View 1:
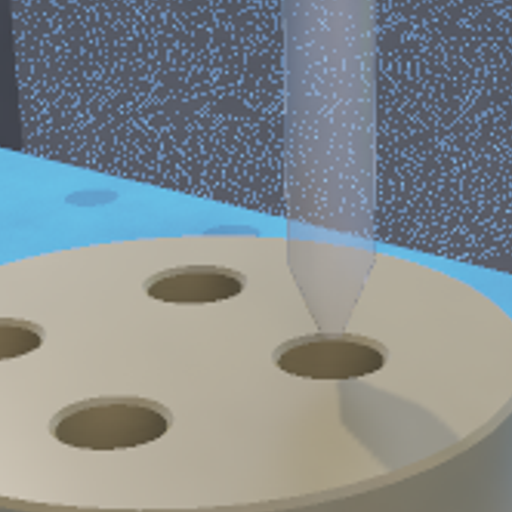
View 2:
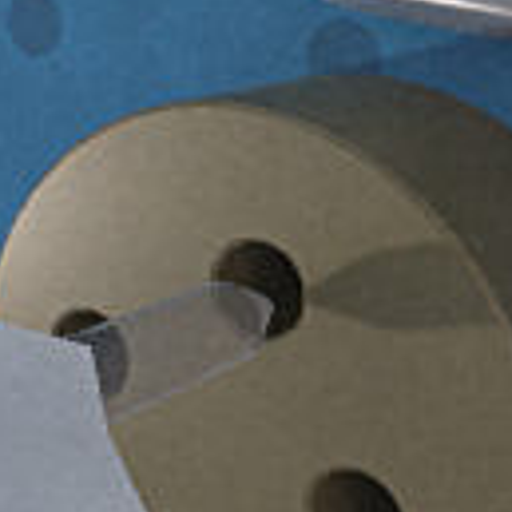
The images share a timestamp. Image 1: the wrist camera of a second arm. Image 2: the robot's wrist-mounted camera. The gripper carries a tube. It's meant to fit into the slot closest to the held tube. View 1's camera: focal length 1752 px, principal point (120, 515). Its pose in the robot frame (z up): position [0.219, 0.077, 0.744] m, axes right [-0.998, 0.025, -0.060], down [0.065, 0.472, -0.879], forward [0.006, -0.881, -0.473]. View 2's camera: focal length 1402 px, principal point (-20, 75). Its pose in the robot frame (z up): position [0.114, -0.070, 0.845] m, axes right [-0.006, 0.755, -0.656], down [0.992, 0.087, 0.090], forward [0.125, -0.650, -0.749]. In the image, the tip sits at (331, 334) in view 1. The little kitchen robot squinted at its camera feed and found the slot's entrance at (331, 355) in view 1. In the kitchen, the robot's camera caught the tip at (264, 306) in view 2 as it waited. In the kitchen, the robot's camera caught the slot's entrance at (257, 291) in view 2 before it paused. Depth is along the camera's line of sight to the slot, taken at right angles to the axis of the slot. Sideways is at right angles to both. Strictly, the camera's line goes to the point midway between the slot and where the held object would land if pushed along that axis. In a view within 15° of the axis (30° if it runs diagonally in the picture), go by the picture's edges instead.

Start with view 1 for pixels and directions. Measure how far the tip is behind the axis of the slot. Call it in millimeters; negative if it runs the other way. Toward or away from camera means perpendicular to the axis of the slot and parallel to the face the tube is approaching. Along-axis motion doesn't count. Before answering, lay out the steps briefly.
View 1: tip at (331, 334), slot at (331, 355)
View 2: tip at (264, 306), slot at (257, 291)
Let g be the gap along the axis, d the offset away from view 1's camera, and s the offset to the right in view 1
s ≈ 0.1 mm
In view 1 it looks 3.4 mm out along the axis: 0.92 g + 0.4 d = 3.4
In view 2 it looks 2.8 mm across the axis (down is positive): -0.6 d - 0.8 s = 2.8
Solving: g = 5.8 mm, d = -4.8 mm
So: -4.8
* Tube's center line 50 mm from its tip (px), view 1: (329, 25)
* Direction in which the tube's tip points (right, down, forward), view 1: [0.06, 0.88, 0.47]
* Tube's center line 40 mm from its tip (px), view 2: (131, 361)
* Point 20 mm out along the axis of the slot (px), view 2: (197, 315)
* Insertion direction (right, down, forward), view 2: [0.66, -0.09, 0.75]
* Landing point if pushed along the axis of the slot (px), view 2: (280, 299)
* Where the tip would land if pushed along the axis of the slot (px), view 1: (331, 366)
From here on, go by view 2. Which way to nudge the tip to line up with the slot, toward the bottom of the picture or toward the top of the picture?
Up
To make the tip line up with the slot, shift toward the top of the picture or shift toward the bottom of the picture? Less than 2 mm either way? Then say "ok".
Up
